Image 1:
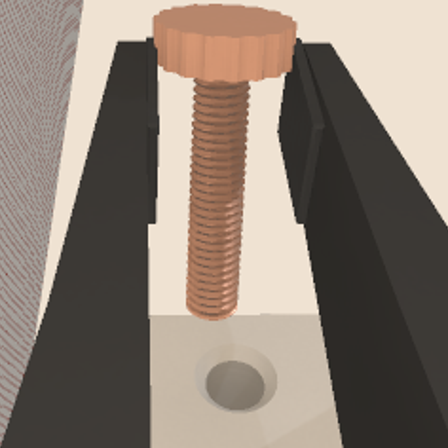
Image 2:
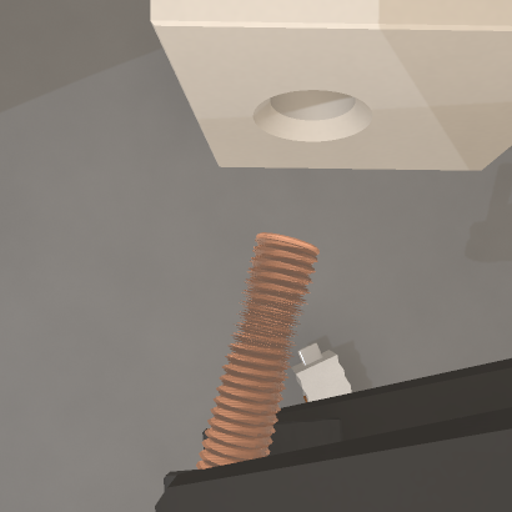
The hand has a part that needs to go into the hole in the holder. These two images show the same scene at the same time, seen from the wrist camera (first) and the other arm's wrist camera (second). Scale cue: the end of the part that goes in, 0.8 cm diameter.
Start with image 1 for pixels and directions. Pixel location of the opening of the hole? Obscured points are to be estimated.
[235, 377]
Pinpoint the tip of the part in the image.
[211, 306]
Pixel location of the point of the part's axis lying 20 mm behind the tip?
[217, 184]
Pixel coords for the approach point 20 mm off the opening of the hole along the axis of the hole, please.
[245, 283]
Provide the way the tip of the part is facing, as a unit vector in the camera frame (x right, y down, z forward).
[-0.03, 0.95, 0.30]
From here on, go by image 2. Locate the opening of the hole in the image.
[312, 119]
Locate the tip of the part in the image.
[288, 242]
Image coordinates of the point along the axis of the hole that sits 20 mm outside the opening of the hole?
[310, 301]
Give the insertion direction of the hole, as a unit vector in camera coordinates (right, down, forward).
[0.01, -1.00, 0.03]
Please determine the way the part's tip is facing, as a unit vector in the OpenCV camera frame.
[0.25, -0.97, 0.03]
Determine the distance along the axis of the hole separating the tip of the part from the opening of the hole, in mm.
12.8
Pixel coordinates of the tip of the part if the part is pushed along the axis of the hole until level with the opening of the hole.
[290, 134]
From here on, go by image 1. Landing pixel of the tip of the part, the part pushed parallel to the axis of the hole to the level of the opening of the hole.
[207, 364]
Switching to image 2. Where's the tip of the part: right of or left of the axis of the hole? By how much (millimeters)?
2.5 mm left
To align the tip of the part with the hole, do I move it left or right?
right
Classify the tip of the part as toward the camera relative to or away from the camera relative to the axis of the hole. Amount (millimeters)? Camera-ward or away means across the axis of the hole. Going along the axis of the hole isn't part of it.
4.3 mm away
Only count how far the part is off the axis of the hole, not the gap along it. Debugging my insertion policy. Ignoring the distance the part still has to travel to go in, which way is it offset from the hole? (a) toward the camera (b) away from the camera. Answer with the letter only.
b
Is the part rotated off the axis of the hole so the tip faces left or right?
right
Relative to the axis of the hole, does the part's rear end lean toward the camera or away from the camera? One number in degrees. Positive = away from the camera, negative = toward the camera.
-0.3
